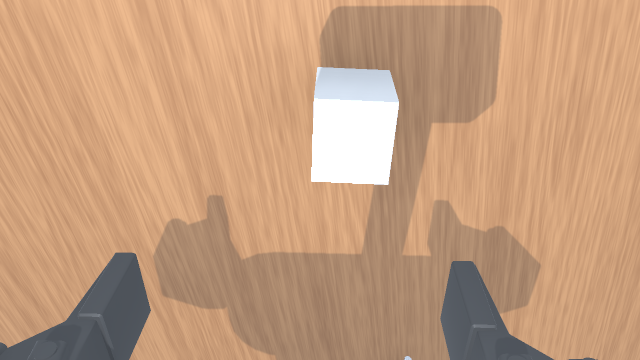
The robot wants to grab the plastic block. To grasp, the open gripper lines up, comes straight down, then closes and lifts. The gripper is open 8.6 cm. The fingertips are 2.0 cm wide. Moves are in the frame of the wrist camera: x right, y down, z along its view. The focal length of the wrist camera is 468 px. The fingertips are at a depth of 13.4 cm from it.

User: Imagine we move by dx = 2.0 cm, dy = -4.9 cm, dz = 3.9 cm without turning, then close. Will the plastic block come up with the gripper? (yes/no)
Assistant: yes

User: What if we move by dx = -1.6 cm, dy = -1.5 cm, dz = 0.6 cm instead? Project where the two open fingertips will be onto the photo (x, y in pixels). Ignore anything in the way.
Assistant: [97, 229] and [385, 236]

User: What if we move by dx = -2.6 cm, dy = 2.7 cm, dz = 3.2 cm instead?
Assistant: [105, 340] and [347, 347]

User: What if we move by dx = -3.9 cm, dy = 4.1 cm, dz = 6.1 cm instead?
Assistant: [105, 348] and [310, 354]
